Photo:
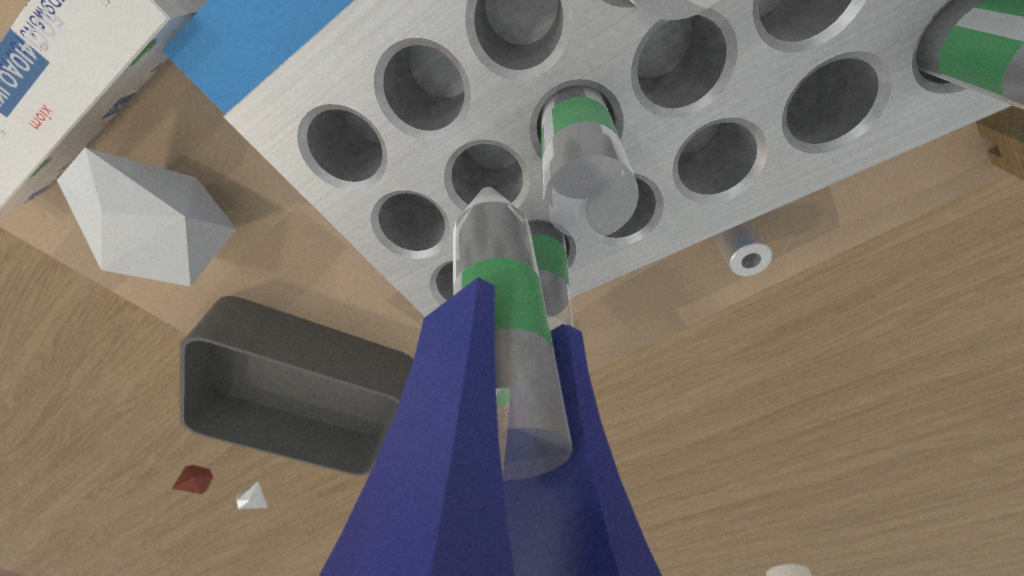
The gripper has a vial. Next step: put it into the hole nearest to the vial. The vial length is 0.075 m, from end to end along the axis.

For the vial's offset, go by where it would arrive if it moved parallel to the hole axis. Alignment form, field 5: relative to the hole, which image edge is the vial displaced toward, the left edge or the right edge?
Right edge
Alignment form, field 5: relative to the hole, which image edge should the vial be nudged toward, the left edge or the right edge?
Left edge
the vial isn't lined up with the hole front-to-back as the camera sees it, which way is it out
forward, toward the camera
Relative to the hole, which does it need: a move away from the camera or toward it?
away
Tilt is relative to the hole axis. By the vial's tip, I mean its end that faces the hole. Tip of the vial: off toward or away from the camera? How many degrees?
Toward, 5°
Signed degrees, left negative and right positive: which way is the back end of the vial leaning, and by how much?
+9°
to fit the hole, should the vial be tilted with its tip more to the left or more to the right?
right
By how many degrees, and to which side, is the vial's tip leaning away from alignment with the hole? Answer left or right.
9 degrees, left
